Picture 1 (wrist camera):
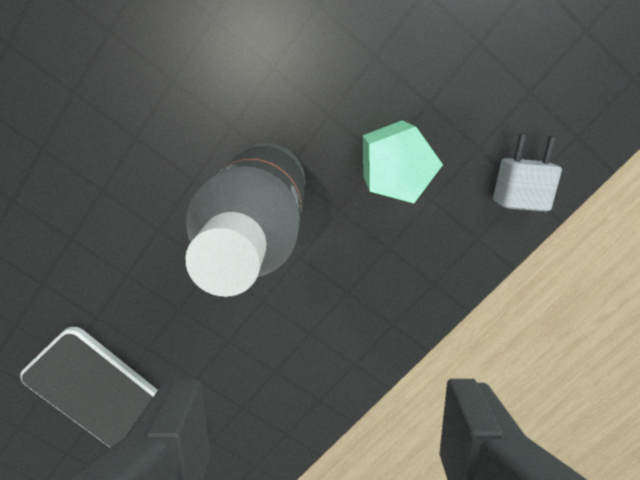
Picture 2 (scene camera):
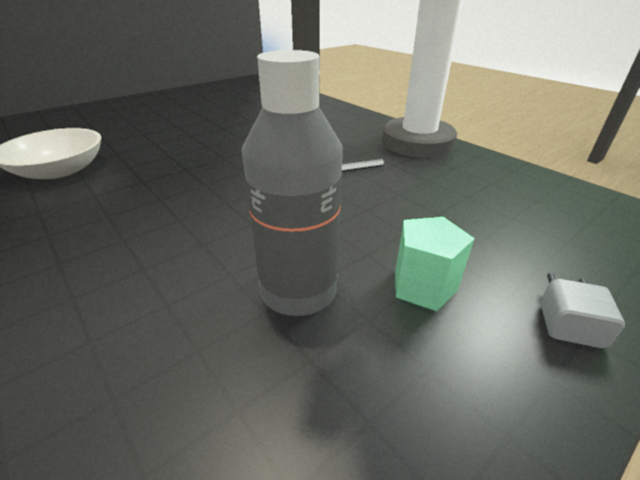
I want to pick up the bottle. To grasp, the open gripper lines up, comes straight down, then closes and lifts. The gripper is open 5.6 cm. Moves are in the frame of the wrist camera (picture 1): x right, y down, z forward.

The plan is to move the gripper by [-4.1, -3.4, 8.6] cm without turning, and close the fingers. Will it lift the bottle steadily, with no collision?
Yes.

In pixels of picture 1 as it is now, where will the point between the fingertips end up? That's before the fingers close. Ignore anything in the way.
[227, 259]
